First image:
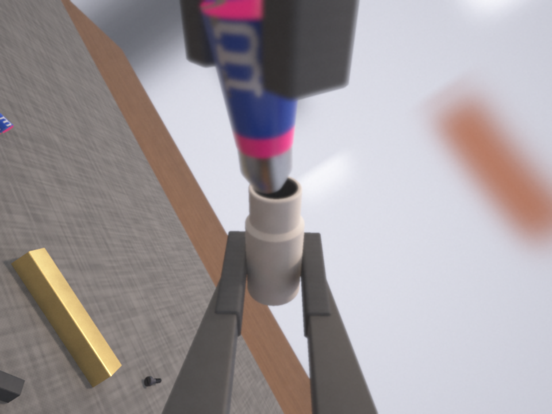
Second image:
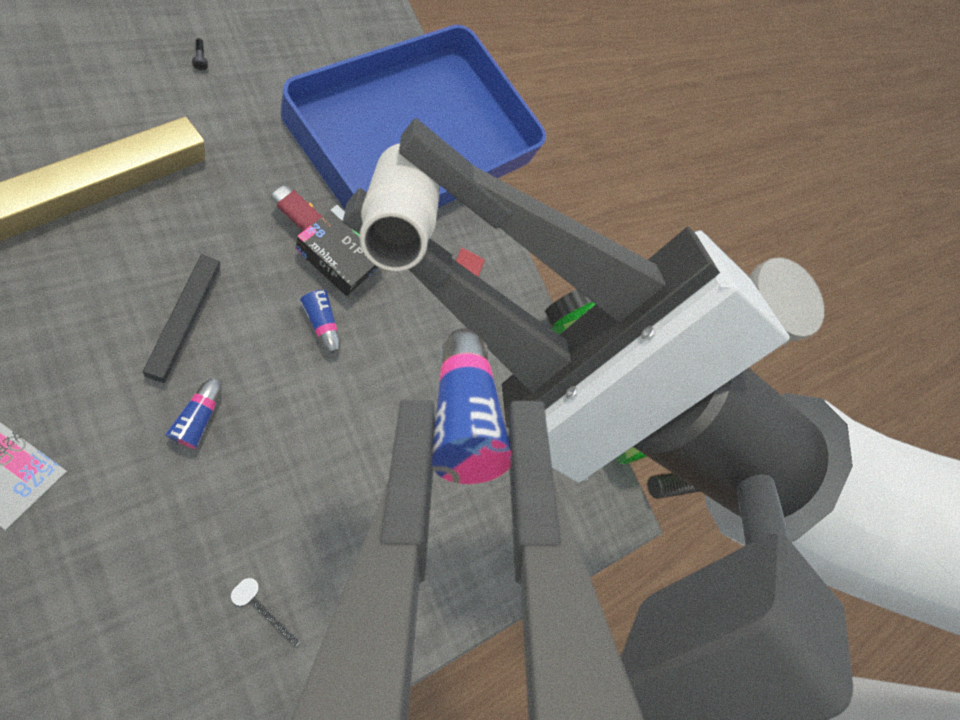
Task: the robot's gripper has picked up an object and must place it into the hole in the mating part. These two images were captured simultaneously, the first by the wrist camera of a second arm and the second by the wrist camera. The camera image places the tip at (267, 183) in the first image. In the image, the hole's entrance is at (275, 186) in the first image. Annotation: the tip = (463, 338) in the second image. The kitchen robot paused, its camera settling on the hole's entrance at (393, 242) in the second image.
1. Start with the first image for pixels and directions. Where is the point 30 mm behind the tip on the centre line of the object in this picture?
(257, 47)
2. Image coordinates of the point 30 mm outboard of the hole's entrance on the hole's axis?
(277, 89)
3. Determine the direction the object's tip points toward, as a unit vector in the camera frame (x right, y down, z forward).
[0.04, 0.73, 0.68]
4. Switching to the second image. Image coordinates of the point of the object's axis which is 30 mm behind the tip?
(470, 435)
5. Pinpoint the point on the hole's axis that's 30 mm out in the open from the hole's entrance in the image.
(378, 308)
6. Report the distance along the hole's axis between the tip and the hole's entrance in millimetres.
16.2 mm
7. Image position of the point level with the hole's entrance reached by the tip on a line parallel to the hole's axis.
(464, 302)
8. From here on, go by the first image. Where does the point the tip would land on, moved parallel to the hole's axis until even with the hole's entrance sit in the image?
(267, 238)
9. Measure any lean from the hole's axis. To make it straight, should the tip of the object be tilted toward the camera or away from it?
The tip should be tilted 8° toward the camera.
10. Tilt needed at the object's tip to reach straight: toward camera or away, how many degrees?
Toward, 8°
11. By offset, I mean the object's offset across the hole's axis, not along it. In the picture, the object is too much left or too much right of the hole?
Too much left
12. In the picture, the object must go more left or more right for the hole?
More right
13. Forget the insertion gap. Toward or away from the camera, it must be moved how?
Away from the camera
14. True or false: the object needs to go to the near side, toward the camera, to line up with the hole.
False
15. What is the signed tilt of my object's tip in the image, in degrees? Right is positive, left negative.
3°
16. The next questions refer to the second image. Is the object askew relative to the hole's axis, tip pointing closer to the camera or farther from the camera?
Closer
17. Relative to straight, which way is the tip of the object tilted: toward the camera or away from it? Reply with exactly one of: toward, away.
toward
